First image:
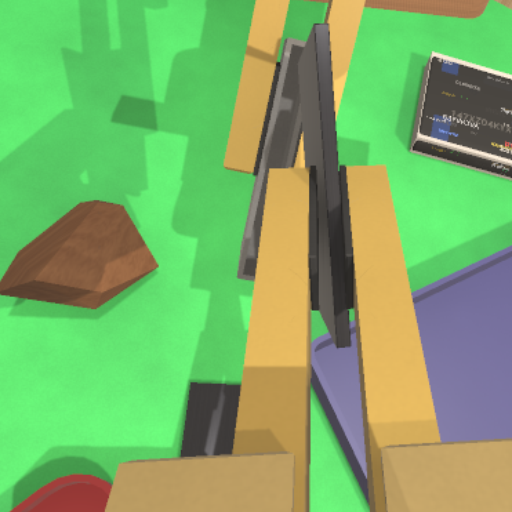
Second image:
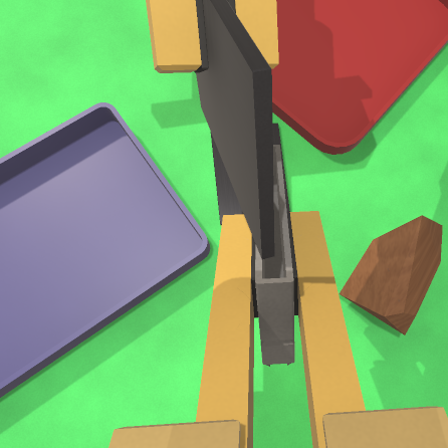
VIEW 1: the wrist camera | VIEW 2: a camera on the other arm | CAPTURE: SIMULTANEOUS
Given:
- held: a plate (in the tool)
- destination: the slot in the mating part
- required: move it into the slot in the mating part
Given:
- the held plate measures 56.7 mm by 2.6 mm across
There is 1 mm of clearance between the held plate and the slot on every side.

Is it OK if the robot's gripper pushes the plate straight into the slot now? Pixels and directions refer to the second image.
Not yet. Tilt the plate's rear end 12 degrees to the far side, pivoting on its leading end. Roll it 16 degrees clockwise, as seen from its rear end. Shift the plate 8.7 mm right and 1.5 mm to the near side. Then slide it straight in.
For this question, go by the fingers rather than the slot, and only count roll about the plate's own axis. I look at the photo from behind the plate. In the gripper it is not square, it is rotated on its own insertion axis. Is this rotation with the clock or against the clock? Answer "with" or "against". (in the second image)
against
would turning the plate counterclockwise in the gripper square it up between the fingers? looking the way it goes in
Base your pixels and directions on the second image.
no
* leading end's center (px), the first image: x=311, y=184
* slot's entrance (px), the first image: x=275, y=166
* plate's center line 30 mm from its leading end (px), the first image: x=326, y=186
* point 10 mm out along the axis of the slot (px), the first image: x=276, y=174
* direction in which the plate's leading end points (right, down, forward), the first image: [-0.18, -0.05, 0.98]
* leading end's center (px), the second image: x=232, y=170
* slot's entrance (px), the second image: x=270, y=198
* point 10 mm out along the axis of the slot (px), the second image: x=268, y=161
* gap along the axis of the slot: 7.6 mm
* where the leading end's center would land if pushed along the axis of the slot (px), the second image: x=234, y=197
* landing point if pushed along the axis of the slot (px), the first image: x=309, y=177
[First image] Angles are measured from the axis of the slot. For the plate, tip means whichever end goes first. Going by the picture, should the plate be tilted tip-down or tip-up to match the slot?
tip-up
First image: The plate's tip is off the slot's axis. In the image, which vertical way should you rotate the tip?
Up
